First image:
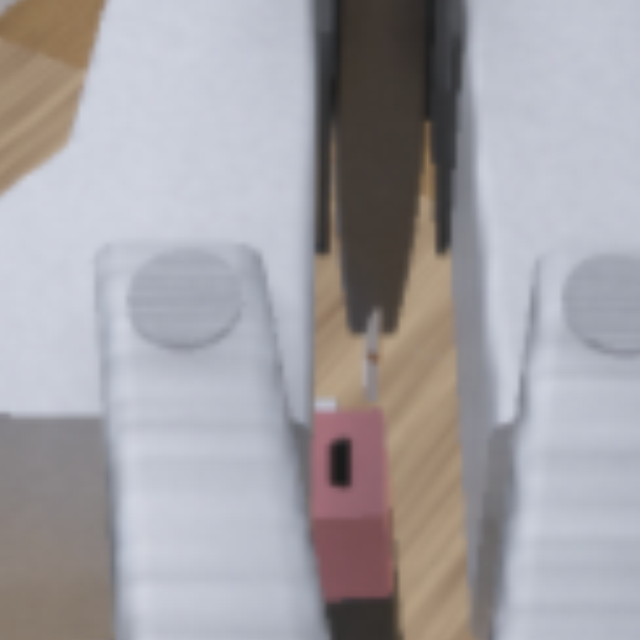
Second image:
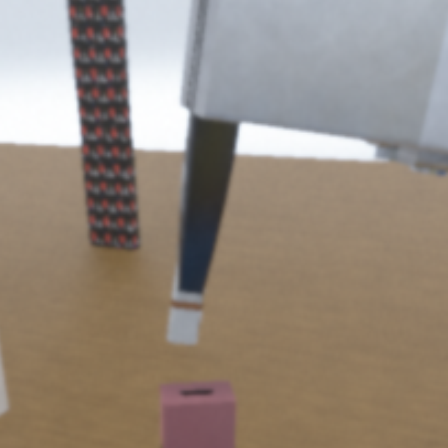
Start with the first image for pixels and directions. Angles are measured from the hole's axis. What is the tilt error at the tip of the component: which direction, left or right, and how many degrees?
Left, 4°
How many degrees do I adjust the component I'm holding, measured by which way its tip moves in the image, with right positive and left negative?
4°
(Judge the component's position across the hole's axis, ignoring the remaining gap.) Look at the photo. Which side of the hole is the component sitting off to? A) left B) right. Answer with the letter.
B
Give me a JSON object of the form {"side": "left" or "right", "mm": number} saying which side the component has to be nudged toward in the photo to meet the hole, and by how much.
{"side": "left", "mm": 2.5}
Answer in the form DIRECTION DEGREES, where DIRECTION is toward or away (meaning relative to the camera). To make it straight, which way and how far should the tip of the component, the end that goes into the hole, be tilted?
toward 9
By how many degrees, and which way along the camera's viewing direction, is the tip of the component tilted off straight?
9° away from the camera
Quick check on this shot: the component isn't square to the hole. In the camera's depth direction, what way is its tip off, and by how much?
Away from the camera, 9°
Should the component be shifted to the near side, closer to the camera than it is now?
Yes
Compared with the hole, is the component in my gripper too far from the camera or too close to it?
It's too far from the camera.
